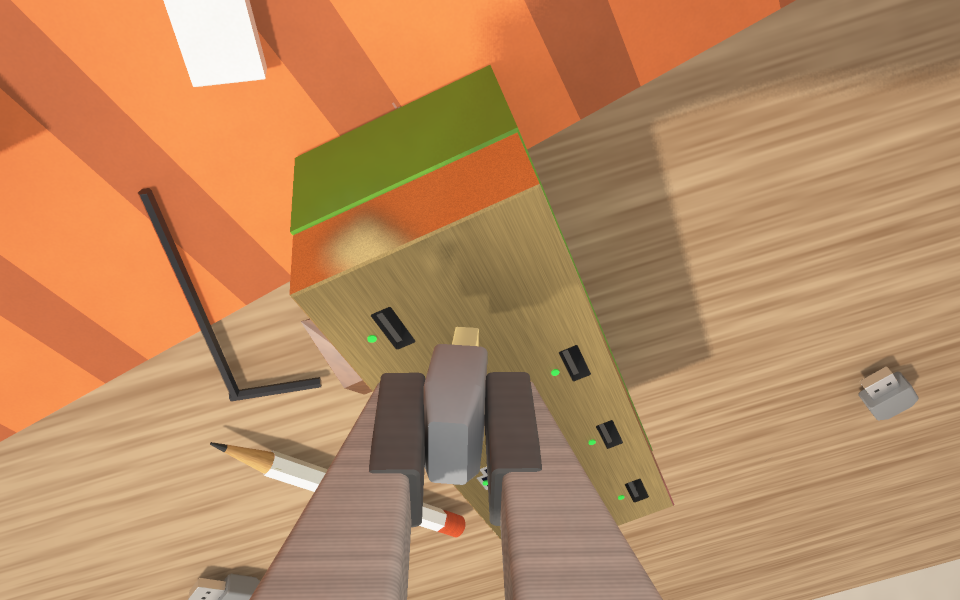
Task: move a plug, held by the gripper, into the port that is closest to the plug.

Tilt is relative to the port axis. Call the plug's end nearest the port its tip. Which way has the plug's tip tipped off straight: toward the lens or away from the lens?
Away from the lens, by 15.8°.
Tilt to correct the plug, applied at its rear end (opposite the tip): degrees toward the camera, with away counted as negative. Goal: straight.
-15.8°
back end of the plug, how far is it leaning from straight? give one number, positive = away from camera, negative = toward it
-15.8°
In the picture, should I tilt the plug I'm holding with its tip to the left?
Yes
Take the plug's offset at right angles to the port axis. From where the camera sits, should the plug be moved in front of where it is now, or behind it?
behind
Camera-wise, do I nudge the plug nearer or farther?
farther
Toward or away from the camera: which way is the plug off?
Toward the camera
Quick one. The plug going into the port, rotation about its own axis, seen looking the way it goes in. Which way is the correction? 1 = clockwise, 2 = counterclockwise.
2
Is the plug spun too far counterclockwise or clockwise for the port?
Clockwise
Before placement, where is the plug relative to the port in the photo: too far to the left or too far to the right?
It's too far to the right.
